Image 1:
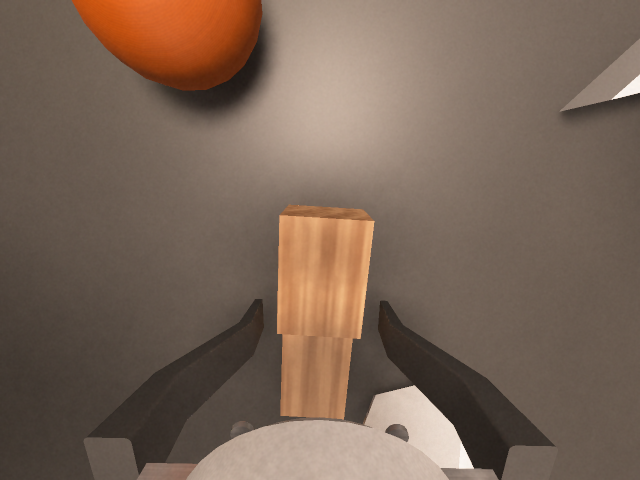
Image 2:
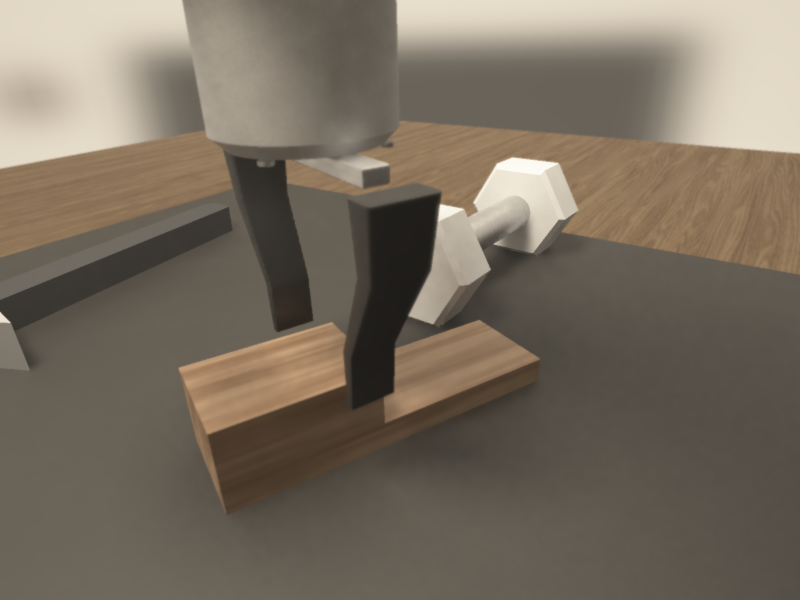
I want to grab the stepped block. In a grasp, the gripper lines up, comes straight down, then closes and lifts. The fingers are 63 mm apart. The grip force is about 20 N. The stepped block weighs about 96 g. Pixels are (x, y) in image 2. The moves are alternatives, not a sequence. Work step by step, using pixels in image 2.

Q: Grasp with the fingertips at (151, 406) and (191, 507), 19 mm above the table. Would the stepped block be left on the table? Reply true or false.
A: Way in: clear.
Between the pads: nothing. They close 2 mm to the side of it.
Answer: true

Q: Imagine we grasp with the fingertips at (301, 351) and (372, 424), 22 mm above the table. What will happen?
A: Way in: clear.
The fingers overlap it by 15 mm from their tips.
Width at the pads: 46 mm
Once gripped, the pads press on it head-on.
Weight: about 96 g
Center of mass: (336, 396), 1 mm horizontally from the middle of where it's gripped
The pads can hold that.
Answer: It's held firmly, and lifts cleanly.

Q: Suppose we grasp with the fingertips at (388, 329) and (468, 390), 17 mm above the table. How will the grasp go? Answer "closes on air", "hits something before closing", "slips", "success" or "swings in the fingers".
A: Way in: clear.
Between the pads: nothing. They close 5 mm short of it.
Answer: closes on air

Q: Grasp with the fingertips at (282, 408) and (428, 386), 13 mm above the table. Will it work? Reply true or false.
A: Way in: a finger hits the stepped block at (265, 373).
Answer: false

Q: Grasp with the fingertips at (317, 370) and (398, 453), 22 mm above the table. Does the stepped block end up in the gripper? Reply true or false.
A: Way in: a finger hits the stepped block at (291, 343).
Answer: false
